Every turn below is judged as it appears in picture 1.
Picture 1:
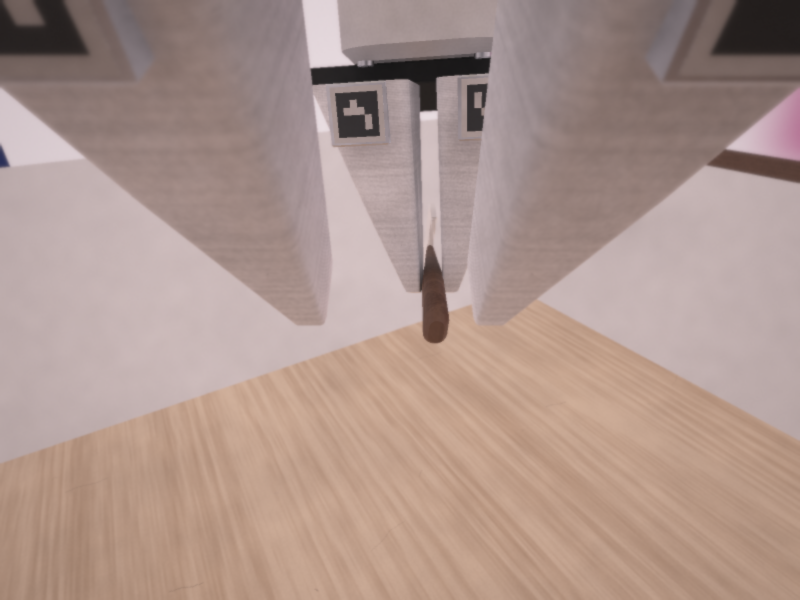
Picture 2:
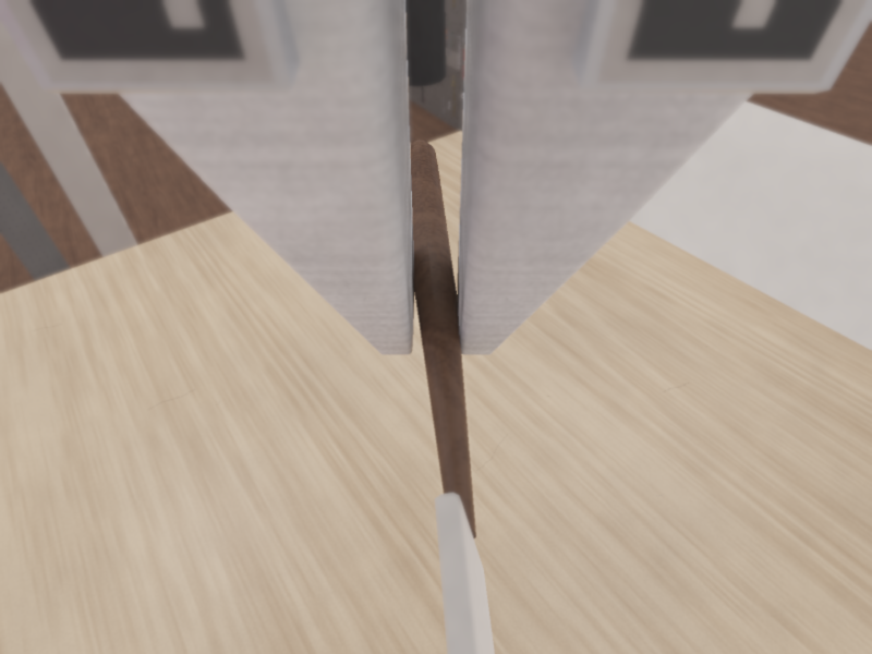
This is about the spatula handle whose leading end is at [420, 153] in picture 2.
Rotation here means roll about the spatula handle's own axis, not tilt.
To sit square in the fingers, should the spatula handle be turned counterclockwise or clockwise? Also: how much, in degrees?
Counterclockwise, 8.9 degrees
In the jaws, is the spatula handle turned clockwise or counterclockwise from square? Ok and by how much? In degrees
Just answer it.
Clockwise, 8.9 degrees
